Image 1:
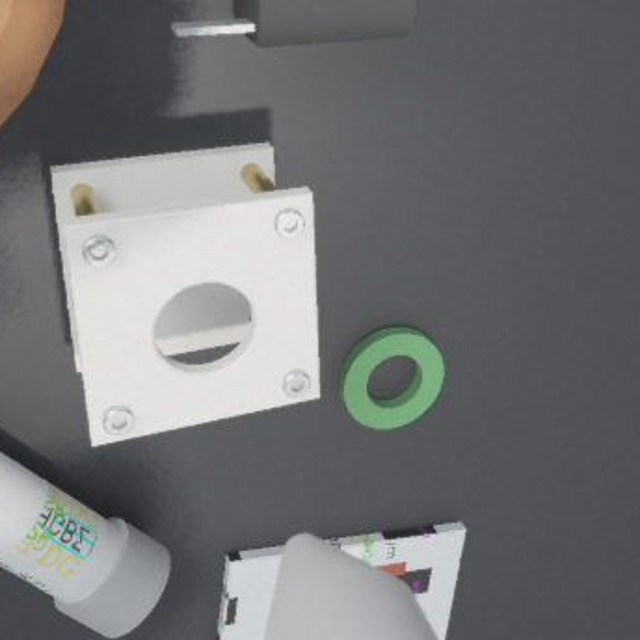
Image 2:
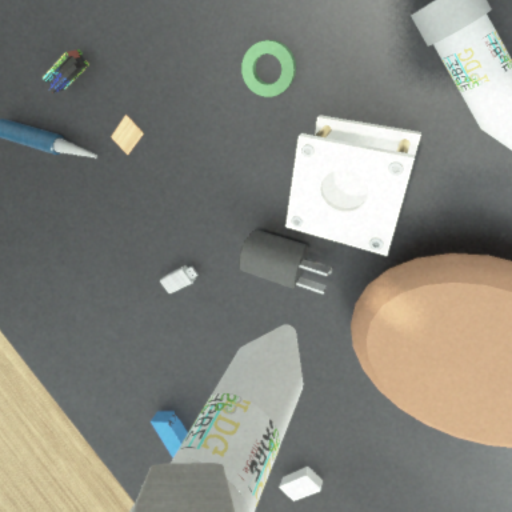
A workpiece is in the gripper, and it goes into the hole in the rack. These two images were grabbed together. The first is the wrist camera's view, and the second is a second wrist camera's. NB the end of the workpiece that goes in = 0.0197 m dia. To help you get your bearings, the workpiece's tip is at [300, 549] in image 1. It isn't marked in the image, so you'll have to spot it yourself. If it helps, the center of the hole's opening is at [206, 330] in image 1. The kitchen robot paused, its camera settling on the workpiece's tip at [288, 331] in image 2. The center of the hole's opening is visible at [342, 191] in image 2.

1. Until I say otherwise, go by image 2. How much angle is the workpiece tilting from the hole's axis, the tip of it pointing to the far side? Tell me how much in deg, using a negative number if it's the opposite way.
0.0
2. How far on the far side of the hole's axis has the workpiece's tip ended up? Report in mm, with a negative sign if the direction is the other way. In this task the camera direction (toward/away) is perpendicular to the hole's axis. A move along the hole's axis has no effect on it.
+8.7
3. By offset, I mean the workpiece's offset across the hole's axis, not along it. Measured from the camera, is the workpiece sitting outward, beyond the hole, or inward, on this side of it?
Outward
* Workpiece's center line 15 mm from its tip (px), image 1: [335, 625]
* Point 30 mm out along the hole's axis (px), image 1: [239, 402]
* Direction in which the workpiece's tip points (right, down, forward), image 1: [-0.42, -0.33, 0.85]
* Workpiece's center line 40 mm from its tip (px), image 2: [234, 438]
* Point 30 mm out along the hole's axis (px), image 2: [326, 221]
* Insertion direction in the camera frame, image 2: [0.49, -0.40, 0.77]
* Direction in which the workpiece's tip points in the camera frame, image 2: [0.49, -0.40, 0.77]
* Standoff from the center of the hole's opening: 84.9 mm
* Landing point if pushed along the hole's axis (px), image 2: [347, 212]
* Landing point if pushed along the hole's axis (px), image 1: [184, 289]
